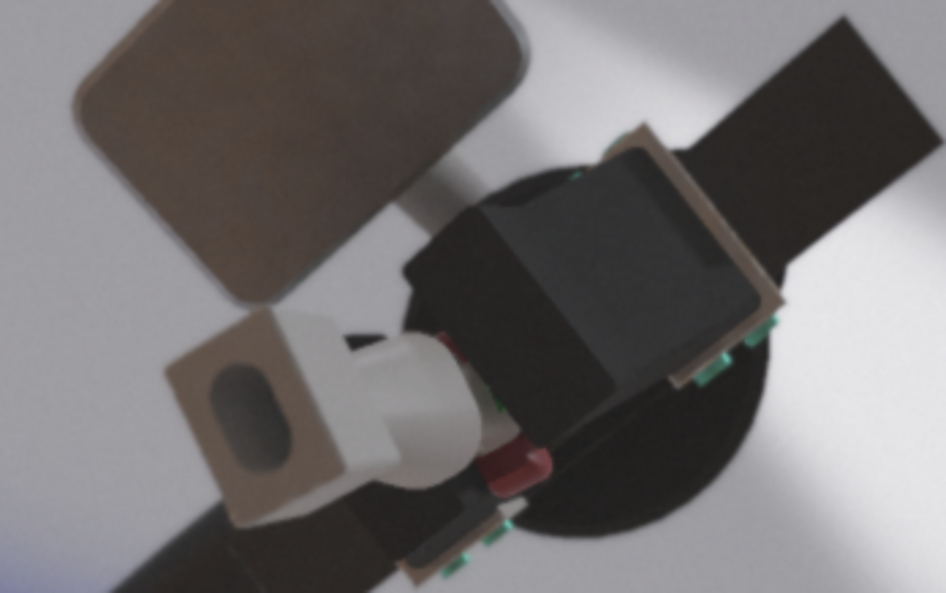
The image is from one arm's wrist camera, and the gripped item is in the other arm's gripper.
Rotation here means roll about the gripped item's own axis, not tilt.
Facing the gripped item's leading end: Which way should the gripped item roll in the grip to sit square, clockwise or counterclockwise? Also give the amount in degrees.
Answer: 11.3 degrees counterclockwise
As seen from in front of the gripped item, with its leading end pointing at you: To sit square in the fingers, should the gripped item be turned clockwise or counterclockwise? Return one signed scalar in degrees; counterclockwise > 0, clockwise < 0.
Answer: 11.3
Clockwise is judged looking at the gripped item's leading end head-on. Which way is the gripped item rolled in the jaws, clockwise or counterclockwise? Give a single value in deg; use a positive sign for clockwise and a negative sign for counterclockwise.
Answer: 11.3
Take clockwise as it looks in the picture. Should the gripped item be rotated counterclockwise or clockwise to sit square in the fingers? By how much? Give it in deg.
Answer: 11.3 degrees counterclockwise
